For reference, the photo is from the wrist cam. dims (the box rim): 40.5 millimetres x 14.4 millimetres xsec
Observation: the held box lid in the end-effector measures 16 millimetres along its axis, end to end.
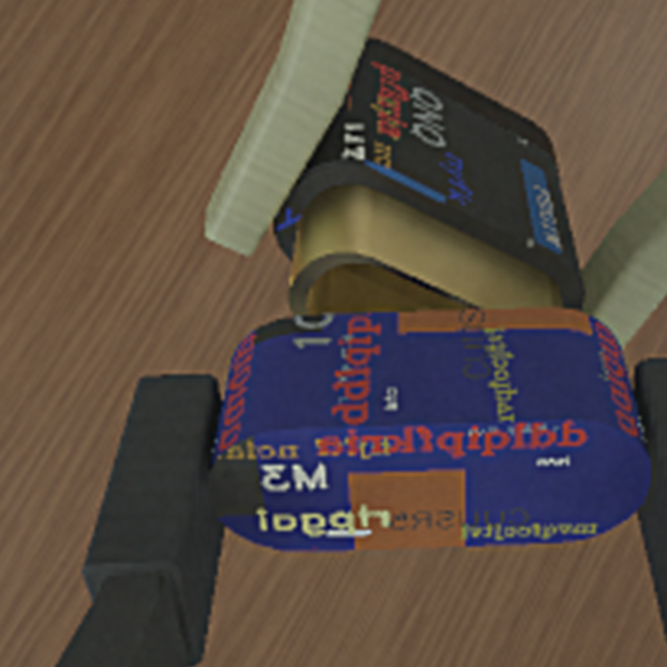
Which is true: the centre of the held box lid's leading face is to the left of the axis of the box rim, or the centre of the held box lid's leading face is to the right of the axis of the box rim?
left
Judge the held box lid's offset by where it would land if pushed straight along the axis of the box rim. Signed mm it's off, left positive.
1.3 mm
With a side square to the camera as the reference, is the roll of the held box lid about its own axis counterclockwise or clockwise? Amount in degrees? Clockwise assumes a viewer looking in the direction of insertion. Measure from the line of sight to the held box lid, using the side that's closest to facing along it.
0°
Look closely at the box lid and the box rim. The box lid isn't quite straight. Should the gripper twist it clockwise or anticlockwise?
clockwise
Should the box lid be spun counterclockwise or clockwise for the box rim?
Clockwise
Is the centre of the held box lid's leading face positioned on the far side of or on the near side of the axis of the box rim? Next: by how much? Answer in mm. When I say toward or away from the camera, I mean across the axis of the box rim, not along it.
near side, 3.3 mm
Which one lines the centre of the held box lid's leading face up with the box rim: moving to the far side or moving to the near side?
far side
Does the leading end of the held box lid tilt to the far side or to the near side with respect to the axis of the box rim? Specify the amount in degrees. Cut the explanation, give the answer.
0°
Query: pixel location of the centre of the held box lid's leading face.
(427, 371)
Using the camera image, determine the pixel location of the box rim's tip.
(436, 337)
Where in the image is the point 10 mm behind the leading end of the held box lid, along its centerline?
(429, 440)
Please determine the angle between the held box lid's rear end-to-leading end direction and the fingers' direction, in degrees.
0°
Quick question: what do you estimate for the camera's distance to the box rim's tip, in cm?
12.9 cm
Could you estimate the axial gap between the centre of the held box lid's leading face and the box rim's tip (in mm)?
8.8 mm
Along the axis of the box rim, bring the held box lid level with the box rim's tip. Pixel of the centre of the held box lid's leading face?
(425, 318)
